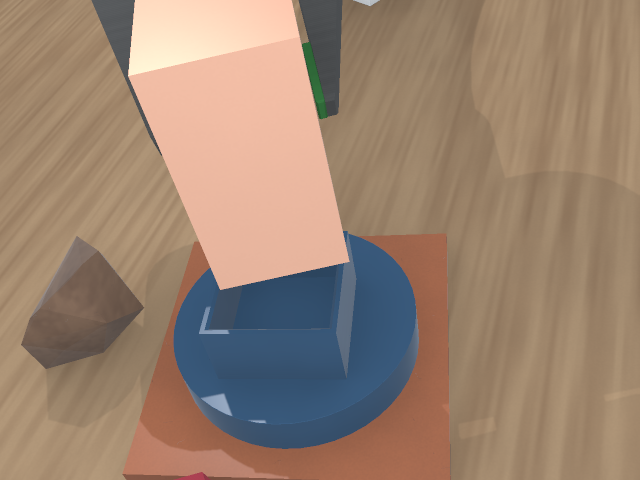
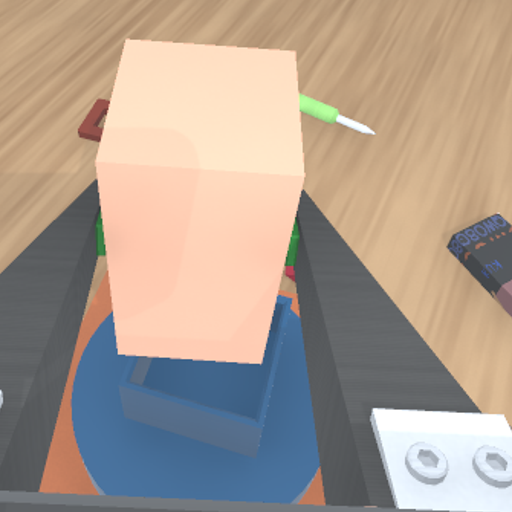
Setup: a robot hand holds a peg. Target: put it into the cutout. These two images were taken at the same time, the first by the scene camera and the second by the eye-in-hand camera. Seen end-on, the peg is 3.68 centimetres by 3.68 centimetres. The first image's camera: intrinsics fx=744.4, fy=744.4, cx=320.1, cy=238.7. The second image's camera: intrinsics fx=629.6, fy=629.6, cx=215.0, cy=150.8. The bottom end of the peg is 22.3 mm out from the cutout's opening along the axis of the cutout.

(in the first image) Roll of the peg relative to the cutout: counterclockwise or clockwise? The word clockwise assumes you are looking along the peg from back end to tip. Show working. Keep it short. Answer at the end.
Across its tip, its midline runs from (217, 243) to (339, 216)
Matched to the cutout, that would run from (219, 232) to (340, 226)
So it's rolled about 14° counterclockwise
Answer: Counterclockwise

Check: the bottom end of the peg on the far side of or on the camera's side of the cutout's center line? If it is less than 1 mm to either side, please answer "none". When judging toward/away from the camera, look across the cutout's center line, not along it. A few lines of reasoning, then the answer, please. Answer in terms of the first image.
The first image: tip at (278, 229), cutout at (276, 280)
The second image: tip at (194, 296), cutout at (210, 339)
Let g be the gap along the axis, d the offset away from the first image's camera, and s the offset to the right in the first image
s ≈ 4.8 mm
In the first image it looks 14.1 mm out along the axis: 0.69 g + 0.73 d - 0.01 s = 14.1
In the second image it looks 11.1 mm out along the axis: 0.45 g - 0.89 d - 0.1 s = 11.1
Solving: g = 22.3 mm, d = -1.7 mm
Answer: Camera's side

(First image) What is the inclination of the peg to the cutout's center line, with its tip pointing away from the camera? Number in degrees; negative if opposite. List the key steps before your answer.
Tip at (278, 229)
50 mm back along its center line: (235, 90)
If it were straight, that would be at (239, 87)
The difference has a component of 2.1 px towards the camera
At about 2.2 px/mm, that's 2.1 / 2.2 = 1.0 mm
Its back end leans asin(1.0 / 50) = 1° that way, so its tip points away from the camera
Answer: 1

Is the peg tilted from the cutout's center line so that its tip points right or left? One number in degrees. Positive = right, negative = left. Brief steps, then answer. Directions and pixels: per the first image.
Tip at (278, 229)
50 mm back along its center line: (235, 90)
If it were straight, that would be at (239, 87)
The difference has a component of 5.2 px left
At about 4.06 px/mm, that's 5.2 / 4.06 = 1.3 mm
Its back end leans asin(1.3 / 50) = 1° that way, so its tip points right
Answer: 1

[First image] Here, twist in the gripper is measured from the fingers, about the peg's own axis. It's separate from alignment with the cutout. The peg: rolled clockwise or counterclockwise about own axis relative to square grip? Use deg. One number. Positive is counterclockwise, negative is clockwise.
-1

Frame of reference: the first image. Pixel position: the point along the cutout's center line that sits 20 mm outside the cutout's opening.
(263, 236)

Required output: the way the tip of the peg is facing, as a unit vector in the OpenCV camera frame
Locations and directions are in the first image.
[0.17, 0.68, 0.72]

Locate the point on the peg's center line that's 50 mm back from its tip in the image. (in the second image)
(201, 174)

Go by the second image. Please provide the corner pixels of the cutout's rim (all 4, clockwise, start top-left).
(171, 272), (283, 302), (256, 418), (129, 379)

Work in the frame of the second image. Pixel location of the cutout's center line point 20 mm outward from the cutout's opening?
(212, 305)

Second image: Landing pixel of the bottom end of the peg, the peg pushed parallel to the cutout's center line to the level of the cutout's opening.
(194, 335)

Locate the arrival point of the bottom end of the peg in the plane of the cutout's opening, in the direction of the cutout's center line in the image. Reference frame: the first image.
(292, 279)
